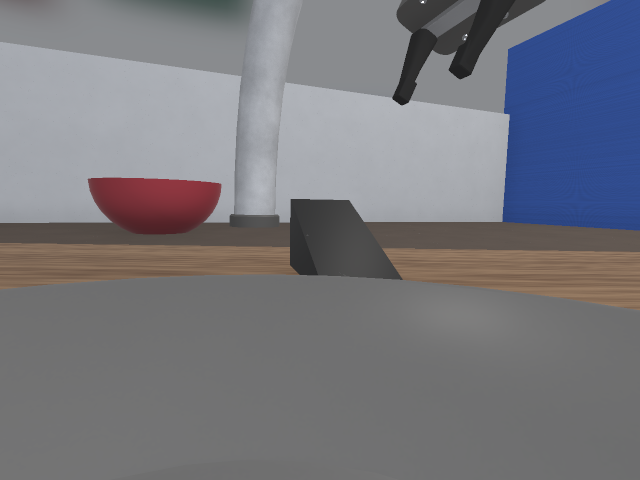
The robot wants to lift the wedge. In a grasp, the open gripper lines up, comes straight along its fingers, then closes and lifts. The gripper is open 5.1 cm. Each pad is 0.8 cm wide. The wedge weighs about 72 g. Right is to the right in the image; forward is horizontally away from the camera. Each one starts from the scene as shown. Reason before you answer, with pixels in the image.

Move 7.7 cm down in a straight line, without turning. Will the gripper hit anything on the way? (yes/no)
Path of the gripper's tip: (426, 88) to (420, 205)
Height above the table: 11.7 cm to 4.0 cm
Nothing is in the way.
Answer: no

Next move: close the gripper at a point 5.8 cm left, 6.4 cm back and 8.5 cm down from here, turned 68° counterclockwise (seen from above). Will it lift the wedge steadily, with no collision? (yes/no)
Open fingertips: (291, 219) and (392, 220)
Their height above the table: 3.2 cm
Way in: clear.
Between the pads: nothing. They close 1.2 cm to the side of it.
Answer: no

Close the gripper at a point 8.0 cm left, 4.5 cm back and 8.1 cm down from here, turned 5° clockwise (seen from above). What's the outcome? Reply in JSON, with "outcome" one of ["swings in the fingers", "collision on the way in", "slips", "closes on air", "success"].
Open fingertips: (290, 209) and (310, 211)
Their height above the table: 3.7 cm
Way in: a finger hits the wedge at (300, 199).
Answer: {"outcome": "collision on the way in"}

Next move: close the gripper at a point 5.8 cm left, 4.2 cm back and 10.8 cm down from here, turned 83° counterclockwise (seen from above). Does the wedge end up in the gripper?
Open fingertips: (293, 259) and (379, 257)
Their height above the table: 0.9 cm
Way in: clear.
The fingers overlap it by 3.0 cm from their tips.
Width at the pads: 3.9 cm
Once gripped, the pads press on it head-on.
Weight: about 72 g
Center of mass: (332, 248)
The pads can hold that.
Answer: Yes

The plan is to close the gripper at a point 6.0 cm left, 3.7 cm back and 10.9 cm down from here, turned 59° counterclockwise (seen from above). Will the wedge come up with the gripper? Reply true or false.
Open fingertips: (291, 256) and (378, 260)
Their height above the table: 0.9 cm
Way in: a finger hits the wedge at (298, 199).
Answer: false

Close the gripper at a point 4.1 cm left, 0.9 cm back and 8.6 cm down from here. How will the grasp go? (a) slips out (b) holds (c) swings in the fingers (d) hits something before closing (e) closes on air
Open fingertips: (345, 216) and (381, 219)
Their height above the table: 3.2 cm
Way in: clear.
Between the pads: nothing. They close 0.3 cm to the side of it.
Answer: e

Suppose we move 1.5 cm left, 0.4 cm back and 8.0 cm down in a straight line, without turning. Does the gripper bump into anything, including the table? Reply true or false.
Path of the gripper's tip: (426, 88) to (400, 210)
Height above the table: 11.7 cm to 3.7 cm
Nothing is in the way.
Answer: false

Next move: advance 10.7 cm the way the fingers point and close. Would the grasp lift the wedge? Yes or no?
Open fingertips: (344, 232) and (380, 239)
Their height above the table: 2.0 cm
Way in: clear.
The fingers overlap it by 0.2 cm from their tips.
They only catch its edge, so the first finger pushes it aside.
Answer: No
